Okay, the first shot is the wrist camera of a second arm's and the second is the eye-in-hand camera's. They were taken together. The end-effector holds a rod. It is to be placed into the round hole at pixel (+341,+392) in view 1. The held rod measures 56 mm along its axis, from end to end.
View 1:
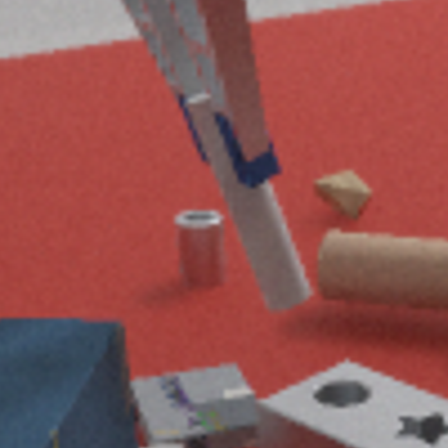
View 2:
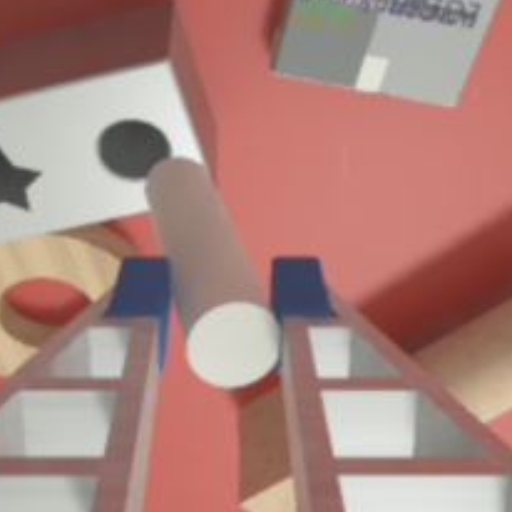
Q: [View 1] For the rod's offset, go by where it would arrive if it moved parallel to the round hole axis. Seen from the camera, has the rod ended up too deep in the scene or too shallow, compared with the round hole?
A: Too deep
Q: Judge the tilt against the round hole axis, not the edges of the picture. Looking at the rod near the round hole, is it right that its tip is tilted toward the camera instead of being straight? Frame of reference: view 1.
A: Yes
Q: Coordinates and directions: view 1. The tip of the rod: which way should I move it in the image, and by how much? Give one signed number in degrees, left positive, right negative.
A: 18°
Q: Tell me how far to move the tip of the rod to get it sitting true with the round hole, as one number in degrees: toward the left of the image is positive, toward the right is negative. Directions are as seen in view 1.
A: 18°
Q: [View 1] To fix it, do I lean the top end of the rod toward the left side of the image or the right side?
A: Right side
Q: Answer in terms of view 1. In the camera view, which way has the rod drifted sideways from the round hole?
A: To the left
